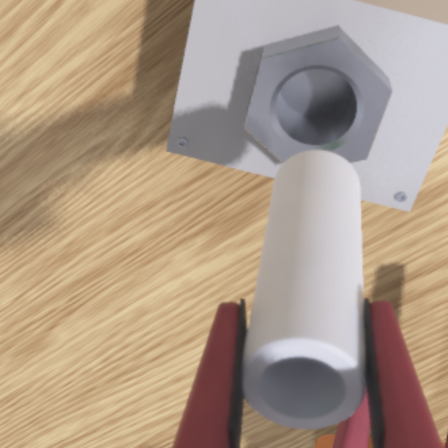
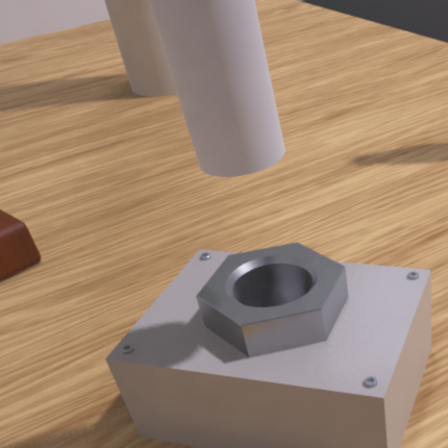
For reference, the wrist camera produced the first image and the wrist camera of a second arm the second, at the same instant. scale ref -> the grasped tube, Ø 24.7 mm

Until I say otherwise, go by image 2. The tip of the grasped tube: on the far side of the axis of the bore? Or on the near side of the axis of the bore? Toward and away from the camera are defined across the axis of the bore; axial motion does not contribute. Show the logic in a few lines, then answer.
Image 2: leading end at x=242, y=156, bore at x=271, y=280
Image 1: leading end at x=316, y=188, bore at x=316, y=110
Let g be the gap along the axis, d the offset away from image 2's camera, and s the offset to the right in image 2
s ≈ -1.3 mm
In image 2 it looks 35.2 mm out along the axis: 0.85 g + 0.53 d = 35.2
In image 1 it looks 21.9 mm out along the axis: 0.39 g - 0.91 d - 0.17 s = 21.9
Solving: g = 44.4 mm, d = -4.8 mm
=> Near side
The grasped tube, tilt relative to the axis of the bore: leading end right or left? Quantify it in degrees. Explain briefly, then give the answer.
Leading end at x=242, y=156
30 mm back along its center line: x=212, y=40
If it were straight, that would be at x=218, y=39
The difference has a component of 5.3 px left
At about 4.01 px/mm, that's 5.3 / 4.01 = 1.3 mm
Its tail end leans asin(1.3 / 30) = 2° that way, so its leading end points right
=> 2° right
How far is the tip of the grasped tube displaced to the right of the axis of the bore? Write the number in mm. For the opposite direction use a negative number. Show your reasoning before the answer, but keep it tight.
Leading end at x=242, y=156, bore at x=271, y=280
Gap along the axis ≈ 44.5 mm
Pushed straight in, it lands at x=269, y=288
Its miss has a component of 3.8 px left
Scale that way ≈ 3.01 px/mm
Offset = 3.8 / 3.01 = 1.3 mm
=> -1.3
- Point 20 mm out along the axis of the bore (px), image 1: x=316, y=135
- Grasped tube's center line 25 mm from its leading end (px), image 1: x=312, y=237
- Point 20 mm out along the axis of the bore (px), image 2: x=260, y=226
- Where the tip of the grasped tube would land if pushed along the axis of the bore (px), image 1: x=315, y=124
